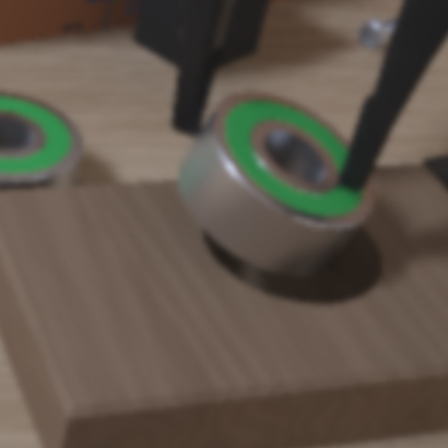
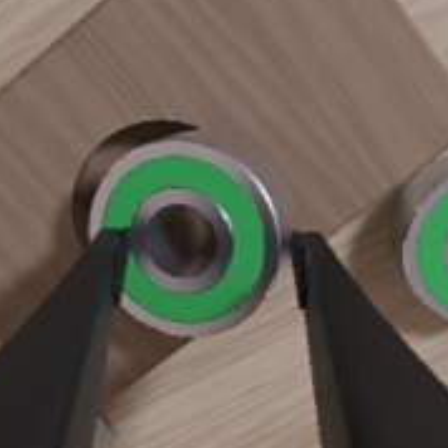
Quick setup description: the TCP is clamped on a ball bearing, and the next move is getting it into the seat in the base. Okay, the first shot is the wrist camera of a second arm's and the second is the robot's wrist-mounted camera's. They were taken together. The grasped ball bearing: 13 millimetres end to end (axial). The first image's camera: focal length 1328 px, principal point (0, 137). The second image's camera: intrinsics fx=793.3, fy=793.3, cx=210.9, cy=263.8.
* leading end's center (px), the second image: (206, 223)
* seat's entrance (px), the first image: (292, 244)
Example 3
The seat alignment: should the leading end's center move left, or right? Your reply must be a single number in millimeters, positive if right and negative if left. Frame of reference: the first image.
8
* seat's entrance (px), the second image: (162, 211)
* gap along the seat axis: 6 mm
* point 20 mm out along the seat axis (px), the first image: (319, 153)
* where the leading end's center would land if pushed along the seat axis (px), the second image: (206, 215)
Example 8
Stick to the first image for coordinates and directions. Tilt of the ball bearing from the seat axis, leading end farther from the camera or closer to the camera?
farther
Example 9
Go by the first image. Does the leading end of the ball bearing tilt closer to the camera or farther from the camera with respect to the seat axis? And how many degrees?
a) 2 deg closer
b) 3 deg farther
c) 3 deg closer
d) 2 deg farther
b
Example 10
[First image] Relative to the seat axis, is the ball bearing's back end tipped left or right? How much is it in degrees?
right, 17 deg
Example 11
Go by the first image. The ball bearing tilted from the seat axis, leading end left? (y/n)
yes
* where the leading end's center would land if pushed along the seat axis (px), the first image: (251, 228)
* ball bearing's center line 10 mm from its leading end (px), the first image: (286, 167)
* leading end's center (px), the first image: (258, 204)
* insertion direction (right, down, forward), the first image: [-0.11, 0.83, 0.55]
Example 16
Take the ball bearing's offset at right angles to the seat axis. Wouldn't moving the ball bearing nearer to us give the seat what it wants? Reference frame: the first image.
Yes
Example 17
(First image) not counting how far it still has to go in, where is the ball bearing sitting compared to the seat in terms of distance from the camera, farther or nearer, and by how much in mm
farther, 1 mm
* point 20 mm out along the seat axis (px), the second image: (155, 243)
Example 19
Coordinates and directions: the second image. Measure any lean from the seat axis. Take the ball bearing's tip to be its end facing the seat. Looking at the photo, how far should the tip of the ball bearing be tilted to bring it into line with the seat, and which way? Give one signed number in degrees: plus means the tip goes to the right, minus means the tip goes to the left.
-18°
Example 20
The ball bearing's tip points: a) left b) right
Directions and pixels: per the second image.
b
